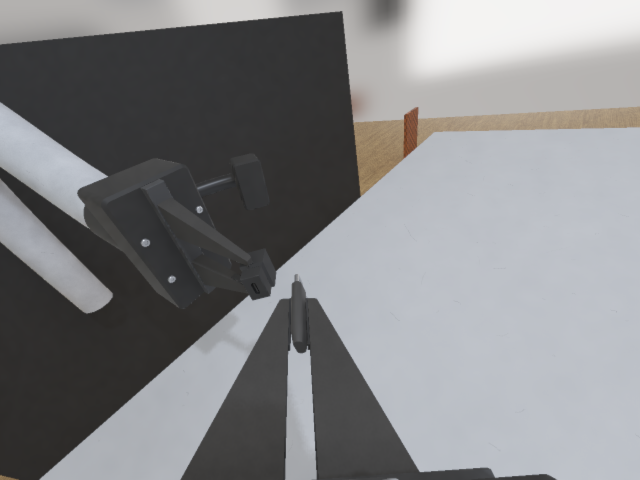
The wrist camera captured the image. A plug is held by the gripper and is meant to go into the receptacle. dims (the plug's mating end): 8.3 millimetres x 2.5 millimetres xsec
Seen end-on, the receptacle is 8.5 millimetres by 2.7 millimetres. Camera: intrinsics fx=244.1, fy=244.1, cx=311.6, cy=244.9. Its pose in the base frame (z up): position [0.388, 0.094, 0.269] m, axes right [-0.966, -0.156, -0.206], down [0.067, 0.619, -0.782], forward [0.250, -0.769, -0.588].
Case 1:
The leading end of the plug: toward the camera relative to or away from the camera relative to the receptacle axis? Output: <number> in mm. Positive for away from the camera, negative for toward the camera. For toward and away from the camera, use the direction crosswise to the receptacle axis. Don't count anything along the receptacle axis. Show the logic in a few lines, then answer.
Leading end at (298, 279), receptacle at (255, 288)
Gap along the axis ≈ 1.4 mm
Pushed straight in, it lands at (298, 277)
Its miss has a component of 14.2 px toward the camera
Scale that way ≈ 1.39 px/mm
Offset = 14.2 / 1.39 = 10.2 mm
Answer: -10.2

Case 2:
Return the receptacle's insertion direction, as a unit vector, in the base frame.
[0.23, -0.97, -0.05]

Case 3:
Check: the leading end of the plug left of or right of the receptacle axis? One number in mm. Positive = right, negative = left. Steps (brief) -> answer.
Leading end at (298, 279), receptacle at (255, 288)
Gap along the axis ≈ 1.4 mm
Pushed straight in, it lands at (298, 277)
Its miss has a component of 42.0 px right
Scale that way ≈ 1.86 px/mm
Offset = 42.0 / 1.86 = 22.6 mm
Answer: 22.6

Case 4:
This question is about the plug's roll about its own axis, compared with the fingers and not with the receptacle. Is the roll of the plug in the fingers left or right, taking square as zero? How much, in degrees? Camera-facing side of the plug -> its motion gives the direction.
Left, 19°

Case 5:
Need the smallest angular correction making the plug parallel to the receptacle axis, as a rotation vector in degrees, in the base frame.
[0, 0, 0]

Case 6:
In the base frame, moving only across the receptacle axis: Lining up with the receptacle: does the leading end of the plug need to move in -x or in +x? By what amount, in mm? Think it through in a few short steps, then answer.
Move right ≈ -22.5 mm, along [-0.92, -0.20, -0.35]
Move away from the camera ≈ 10.2 mm, along [0.33, 0.12, -0.94]
x: -22.5 × -0.92 + 10.2 × 0.33 = 24.1 mm
Answer: +x, 24.1 mm

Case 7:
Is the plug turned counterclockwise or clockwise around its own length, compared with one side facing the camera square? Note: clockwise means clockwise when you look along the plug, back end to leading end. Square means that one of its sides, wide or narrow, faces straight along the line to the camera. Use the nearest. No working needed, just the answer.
Counterclockwise

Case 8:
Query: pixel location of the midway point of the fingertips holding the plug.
(298, 300)

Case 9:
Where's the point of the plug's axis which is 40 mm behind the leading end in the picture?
(299, 346)

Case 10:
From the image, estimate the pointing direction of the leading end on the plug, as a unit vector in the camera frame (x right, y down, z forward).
[-0.06, -0.55, 0.83]

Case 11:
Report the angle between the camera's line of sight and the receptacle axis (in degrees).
44°

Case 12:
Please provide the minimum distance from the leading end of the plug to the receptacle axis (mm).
24.7 mm
